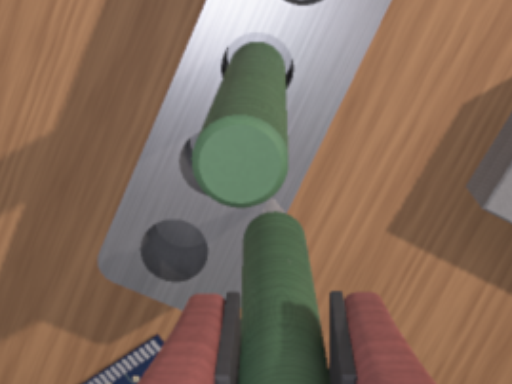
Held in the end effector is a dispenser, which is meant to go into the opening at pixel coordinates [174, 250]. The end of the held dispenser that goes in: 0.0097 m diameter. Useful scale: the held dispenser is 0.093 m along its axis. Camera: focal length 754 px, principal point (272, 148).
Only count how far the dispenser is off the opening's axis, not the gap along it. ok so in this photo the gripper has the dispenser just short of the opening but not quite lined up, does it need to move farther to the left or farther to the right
farther to the left
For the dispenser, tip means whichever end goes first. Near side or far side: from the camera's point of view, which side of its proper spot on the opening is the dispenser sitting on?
Near side
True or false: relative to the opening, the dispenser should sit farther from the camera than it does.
True
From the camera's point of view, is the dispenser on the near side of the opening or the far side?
The near side.
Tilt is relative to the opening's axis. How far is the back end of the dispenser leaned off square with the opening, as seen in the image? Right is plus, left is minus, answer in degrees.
2°
